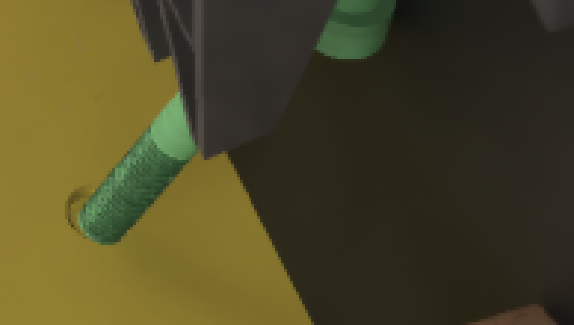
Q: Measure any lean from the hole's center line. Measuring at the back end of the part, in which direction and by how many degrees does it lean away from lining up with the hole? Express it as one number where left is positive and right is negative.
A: -13°
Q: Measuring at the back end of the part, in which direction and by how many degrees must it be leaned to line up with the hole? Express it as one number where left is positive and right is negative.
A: +13°
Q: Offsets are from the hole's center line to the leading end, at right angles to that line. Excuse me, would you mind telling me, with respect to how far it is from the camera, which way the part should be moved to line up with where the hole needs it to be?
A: Farther from the camera
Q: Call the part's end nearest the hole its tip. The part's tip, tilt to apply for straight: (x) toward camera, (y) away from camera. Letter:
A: y
